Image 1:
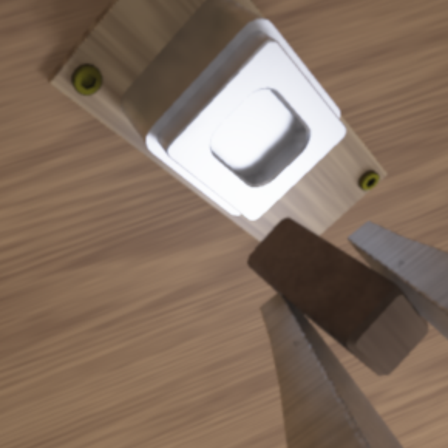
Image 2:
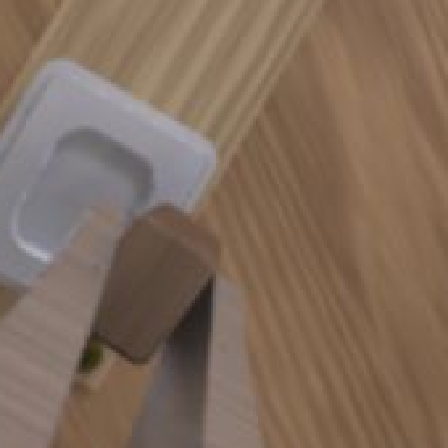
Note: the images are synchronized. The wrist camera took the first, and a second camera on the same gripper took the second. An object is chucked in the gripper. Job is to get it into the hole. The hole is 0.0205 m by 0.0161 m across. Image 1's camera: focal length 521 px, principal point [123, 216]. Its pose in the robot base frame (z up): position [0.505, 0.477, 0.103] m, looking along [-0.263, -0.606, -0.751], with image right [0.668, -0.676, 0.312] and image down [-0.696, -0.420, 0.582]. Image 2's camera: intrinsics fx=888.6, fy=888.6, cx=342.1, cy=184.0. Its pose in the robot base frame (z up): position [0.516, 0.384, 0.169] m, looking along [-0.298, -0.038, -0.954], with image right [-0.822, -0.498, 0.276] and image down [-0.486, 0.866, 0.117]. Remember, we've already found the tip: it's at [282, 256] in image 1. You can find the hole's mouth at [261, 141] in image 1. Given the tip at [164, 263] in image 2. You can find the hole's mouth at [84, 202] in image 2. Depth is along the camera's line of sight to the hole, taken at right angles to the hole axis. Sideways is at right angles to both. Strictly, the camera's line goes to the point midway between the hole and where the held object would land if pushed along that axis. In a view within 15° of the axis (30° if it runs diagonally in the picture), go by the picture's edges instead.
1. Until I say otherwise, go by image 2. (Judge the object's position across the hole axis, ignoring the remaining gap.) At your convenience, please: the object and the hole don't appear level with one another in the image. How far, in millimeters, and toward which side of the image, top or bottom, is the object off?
Toward the bottom, 5.6 mm
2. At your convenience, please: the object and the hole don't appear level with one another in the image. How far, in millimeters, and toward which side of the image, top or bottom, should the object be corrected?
Toward the top, 5.6 mm
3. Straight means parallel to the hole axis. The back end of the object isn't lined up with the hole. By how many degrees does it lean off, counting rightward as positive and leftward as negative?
-11°
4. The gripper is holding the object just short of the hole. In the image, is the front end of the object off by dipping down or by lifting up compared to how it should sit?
down
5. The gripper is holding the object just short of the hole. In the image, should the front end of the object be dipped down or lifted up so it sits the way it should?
up
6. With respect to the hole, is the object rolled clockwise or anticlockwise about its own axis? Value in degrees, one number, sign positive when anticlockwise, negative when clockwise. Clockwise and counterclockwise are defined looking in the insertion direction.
-5
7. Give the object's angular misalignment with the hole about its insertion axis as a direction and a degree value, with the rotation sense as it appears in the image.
clockwise 5 deg
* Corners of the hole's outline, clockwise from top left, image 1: [265, 81], [315, 138], [258, 192], [203, 145]
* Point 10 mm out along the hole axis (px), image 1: [289, 167]
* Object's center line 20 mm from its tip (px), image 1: [376, 324]
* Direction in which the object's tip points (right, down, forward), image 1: [-0.42, -0.42, 0.80]
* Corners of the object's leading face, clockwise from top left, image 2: [165, 204], [219, 242], [162, 322], [107, 285]
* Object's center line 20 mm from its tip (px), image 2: [145, 286]
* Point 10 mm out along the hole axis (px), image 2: [84, 211]
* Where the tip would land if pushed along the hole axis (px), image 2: [151, 234]
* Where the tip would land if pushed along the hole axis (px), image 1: [221, 184]
